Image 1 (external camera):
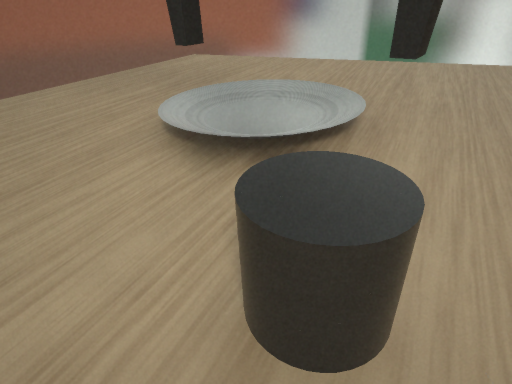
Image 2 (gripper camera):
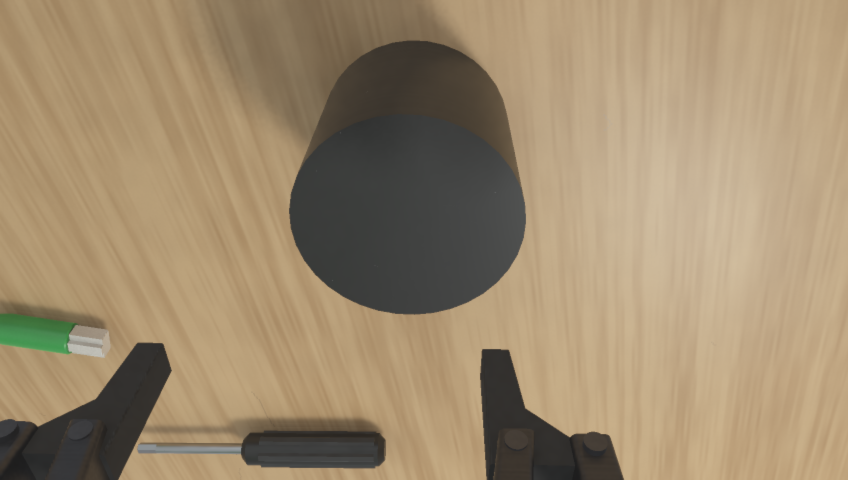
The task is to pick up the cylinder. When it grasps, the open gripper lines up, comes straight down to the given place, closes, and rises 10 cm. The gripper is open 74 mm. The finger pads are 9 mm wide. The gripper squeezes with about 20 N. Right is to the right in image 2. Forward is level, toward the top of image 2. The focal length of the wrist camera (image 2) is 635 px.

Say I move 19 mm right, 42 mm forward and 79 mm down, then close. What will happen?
It slips out as the fingers close.
